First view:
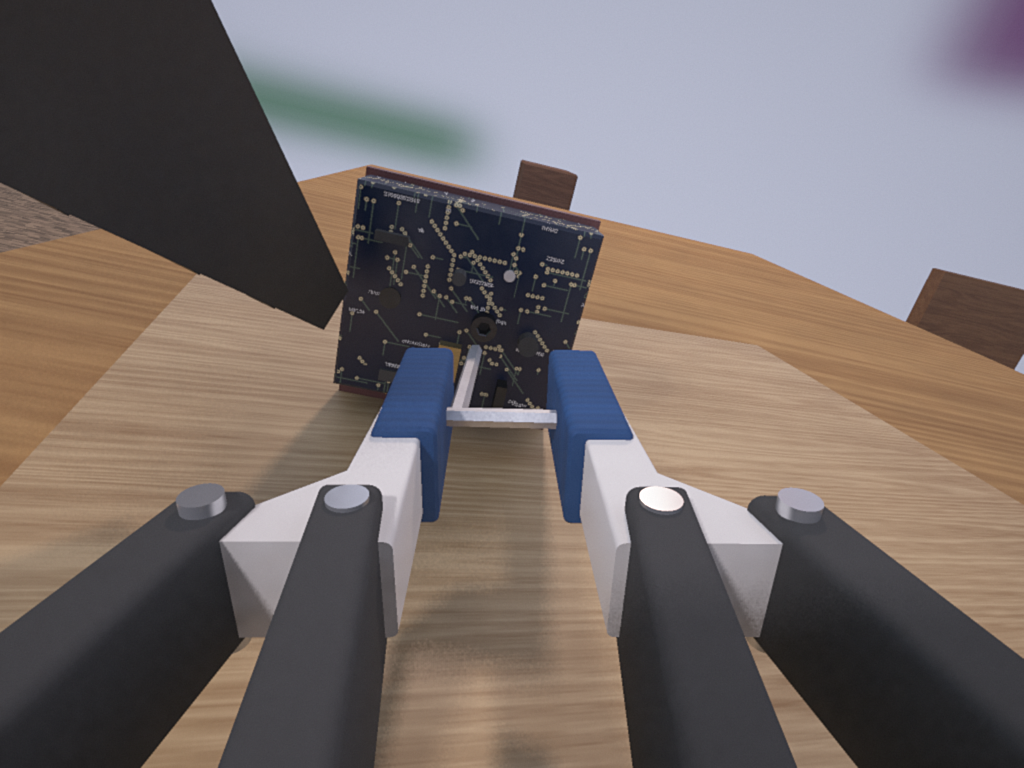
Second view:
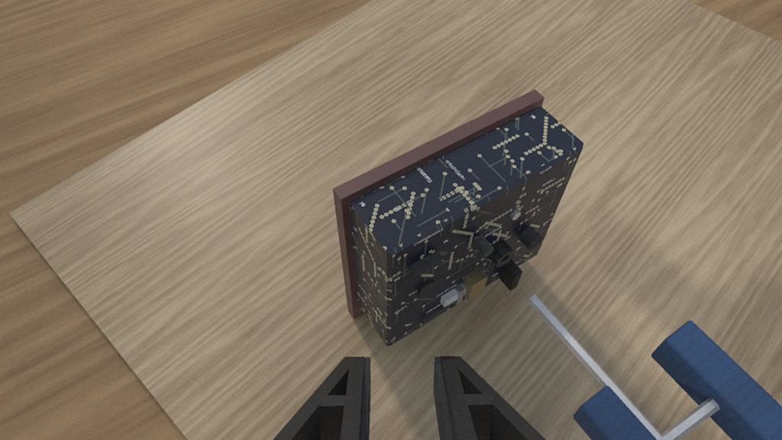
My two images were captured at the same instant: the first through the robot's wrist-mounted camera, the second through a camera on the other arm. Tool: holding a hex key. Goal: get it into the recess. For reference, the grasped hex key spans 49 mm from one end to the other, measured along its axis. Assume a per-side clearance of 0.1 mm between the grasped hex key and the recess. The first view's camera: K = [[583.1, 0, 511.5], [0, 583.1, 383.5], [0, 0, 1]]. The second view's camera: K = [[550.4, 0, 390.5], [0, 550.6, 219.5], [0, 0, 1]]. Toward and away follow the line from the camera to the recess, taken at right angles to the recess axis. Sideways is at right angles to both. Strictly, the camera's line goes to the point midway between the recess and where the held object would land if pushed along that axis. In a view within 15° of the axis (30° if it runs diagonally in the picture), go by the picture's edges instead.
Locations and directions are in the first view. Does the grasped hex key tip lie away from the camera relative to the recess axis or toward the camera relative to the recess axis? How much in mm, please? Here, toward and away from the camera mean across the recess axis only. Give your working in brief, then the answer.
The first view: tip at (475, 350), recess at (483, 329)
The second view: tip at (531, 297), recess at (505, 259)
Let g be the gap along the axis, d the offset away from the first view's camera, and s the offset to the right in the first view
s ≈ -1.6 mm
In the first view it looks 5.2 mm out along the axis: 0.3 g + 0.95 d + 0.02 s = 5.2
In the second view it looks 12.9 mm out along the axis: 0.95 g + 0.29 d + 0.11 s = 12.9
Solving: g = 13.4 mm, d = 1.3 mm
So: away, 1.3 mm
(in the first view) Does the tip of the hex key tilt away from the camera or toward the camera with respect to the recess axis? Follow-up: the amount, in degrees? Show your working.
Tip at (475, 350)
30 mm back along its center line: (465, 386)
If it were straight, that would be at (470, 400)
The difference has a component of 13.9 px toward the camera
At about 4.64 px/mm, that's 13.9 / 4.64 = 3.0 mm
Its back end leans asin(3.0 / 30) = 6° that way, so its tip points away from the camera
So: away, 6°
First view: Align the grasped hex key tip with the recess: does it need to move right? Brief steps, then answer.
Tip at (475, 350), recess at (483, 329)
Gap along the axis ≈ 13.4 mm
Pushed straight in, it lands at (477, 333)
Its miss has a component of 6.0 px left
Scale that way ≈ 3.76 px/mm
Offset = 6.0 / 3.76 = 1.6 mm
So: yes
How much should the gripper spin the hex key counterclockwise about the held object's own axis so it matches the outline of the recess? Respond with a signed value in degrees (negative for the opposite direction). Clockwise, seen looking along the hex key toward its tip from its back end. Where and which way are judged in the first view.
-11
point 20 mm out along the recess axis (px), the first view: (481, 355)
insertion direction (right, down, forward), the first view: [-0.02, -0.39, 0.92]
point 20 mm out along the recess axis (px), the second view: (552, 310)
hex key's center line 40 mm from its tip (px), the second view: (636, 416)
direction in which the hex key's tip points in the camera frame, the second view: [-0.50, -0.65, 0.57]
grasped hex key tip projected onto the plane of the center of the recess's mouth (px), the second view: (501, 264)
